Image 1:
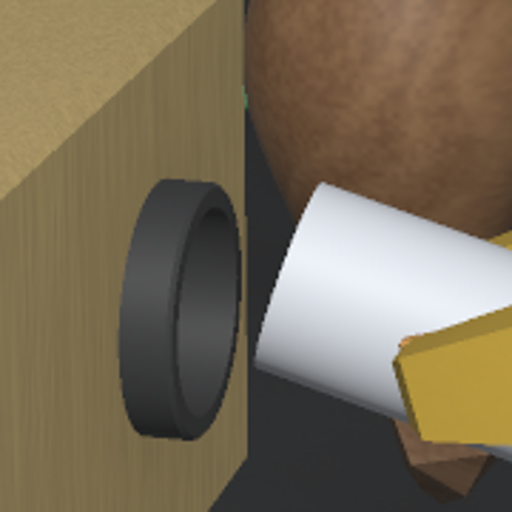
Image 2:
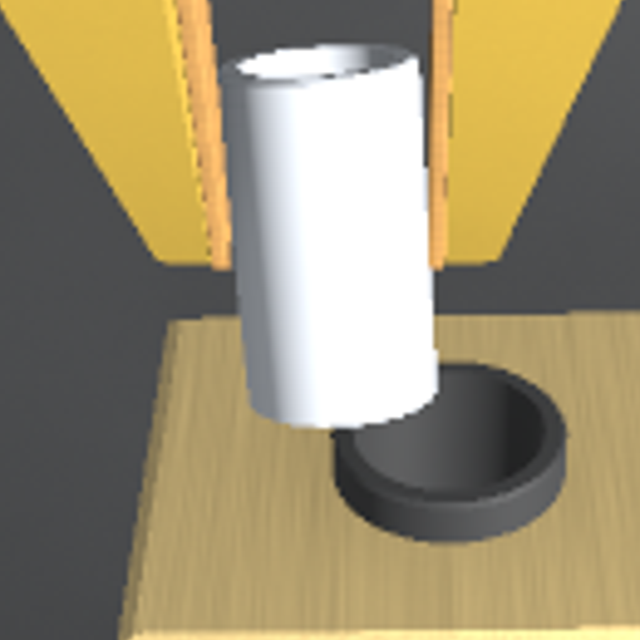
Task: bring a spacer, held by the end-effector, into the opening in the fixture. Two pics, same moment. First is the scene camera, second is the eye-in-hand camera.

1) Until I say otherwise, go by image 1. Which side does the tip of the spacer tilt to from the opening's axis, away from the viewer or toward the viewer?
Toward
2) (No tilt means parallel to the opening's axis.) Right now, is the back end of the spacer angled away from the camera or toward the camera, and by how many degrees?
Away from the camera, 8.8 degrees
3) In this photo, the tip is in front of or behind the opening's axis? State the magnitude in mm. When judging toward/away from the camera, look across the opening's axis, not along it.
8.8 mm behind
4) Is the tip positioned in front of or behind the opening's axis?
Behind
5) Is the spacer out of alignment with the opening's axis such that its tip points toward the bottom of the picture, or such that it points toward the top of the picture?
Up
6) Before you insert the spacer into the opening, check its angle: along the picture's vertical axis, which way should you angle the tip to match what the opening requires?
Down
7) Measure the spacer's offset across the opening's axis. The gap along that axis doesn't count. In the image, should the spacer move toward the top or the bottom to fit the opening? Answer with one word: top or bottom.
bottom
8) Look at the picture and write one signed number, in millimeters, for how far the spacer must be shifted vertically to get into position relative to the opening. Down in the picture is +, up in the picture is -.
+3.6 mm
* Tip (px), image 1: (289, 275)
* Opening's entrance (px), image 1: (208, 311)
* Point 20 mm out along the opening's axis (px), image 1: (443, 332)
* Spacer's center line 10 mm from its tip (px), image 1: (399, 315)
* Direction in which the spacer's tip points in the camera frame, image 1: [-0.94, -0.33, 0.13]
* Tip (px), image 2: (342, 392)
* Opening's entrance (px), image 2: (449, 428)
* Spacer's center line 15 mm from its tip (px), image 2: (329, 226)
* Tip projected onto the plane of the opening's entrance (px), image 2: (344, 432)
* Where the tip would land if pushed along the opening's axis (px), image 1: (239, 270)
